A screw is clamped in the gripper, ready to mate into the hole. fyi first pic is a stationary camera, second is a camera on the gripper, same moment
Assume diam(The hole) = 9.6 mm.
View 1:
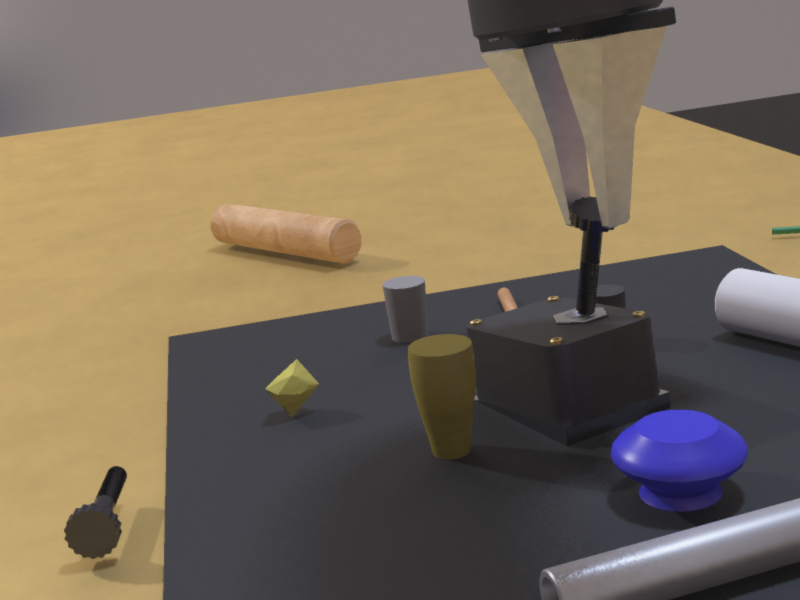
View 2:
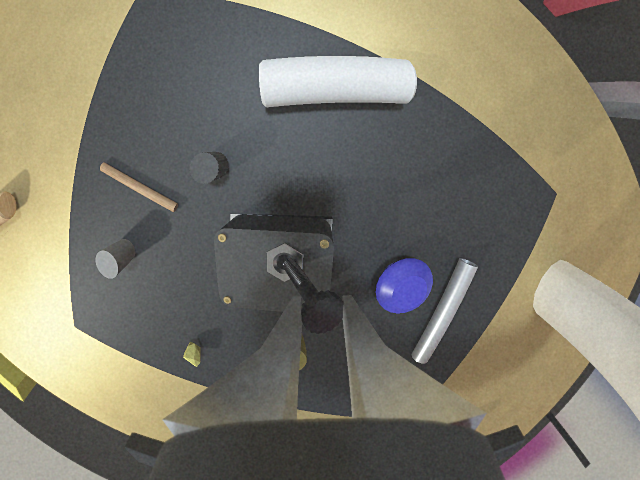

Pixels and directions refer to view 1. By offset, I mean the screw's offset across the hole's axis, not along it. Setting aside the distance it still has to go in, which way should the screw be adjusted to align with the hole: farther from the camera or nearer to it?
Farther
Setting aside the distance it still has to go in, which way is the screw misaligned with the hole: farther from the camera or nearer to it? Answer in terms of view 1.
Nearer
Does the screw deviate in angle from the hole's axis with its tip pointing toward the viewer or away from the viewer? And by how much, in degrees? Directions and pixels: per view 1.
Away, 21°
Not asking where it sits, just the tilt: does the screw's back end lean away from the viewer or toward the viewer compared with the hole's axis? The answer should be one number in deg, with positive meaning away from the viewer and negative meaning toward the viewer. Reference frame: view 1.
-21
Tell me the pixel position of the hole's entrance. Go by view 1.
(580, 314)
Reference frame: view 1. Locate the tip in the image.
(585, 310)
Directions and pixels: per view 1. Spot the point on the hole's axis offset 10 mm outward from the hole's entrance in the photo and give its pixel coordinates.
(576, 290)
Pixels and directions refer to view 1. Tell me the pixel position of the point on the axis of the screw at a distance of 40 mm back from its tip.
(593, 226)
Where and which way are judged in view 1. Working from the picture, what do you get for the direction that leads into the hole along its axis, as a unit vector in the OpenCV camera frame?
[0.17, 0.96, 0.20]
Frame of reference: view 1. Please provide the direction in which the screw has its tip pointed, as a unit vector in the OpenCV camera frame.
[0.01, 0.83, 0.56]
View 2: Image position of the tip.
(289, 264)
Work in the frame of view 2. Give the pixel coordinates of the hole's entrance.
(284, 263)
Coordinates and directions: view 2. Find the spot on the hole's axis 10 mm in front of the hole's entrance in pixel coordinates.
(282, 271)
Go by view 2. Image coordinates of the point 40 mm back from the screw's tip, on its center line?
(317, 305)
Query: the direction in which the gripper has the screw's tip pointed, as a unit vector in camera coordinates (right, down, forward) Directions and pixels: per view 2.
[-0.40, -0.38, 0.84]
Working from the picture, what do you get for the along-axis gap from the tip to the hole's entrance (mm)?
1.6 mm
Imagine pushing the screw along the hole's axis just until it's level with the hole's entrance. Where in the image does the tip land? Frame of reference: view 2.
(289, 262)
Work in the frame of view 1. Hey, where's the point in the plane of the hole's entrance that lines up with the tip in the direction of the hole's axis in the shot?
(585, 314)
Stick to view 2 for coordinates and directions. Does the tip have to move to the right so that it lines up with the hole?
No
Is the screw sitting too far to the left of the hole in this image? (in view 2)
No
